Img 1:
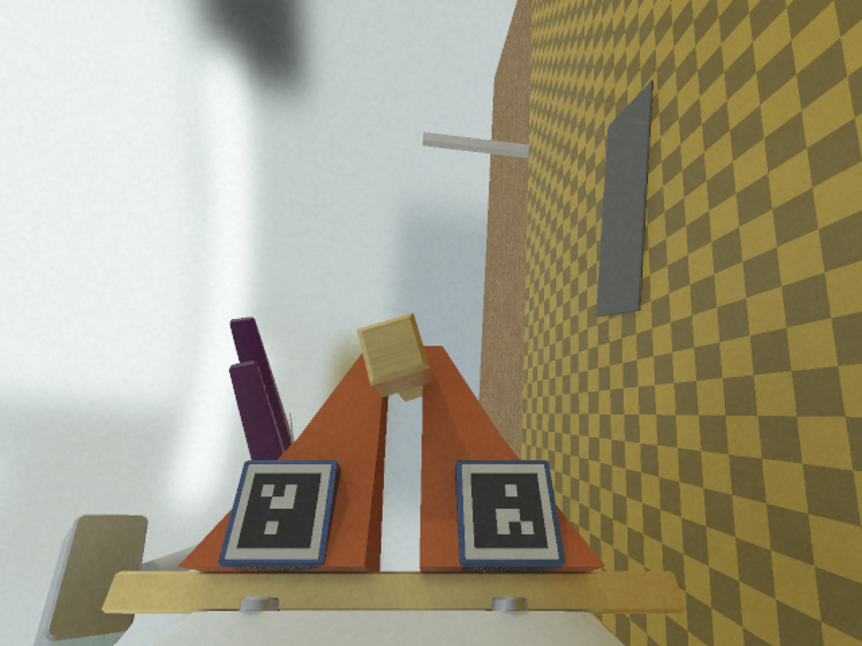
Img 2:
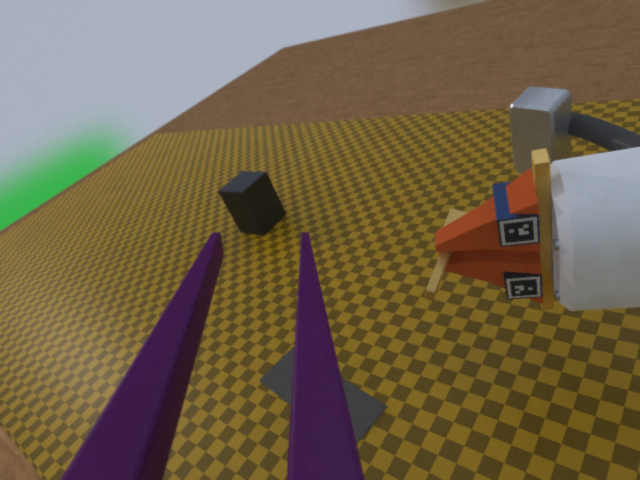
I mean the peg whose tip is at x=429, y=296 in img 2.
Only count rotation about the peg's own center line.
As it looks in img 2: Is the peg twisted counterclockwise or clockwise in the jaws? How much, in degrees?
clockwise, 17°

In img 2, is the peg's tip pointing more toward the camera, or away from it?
toward
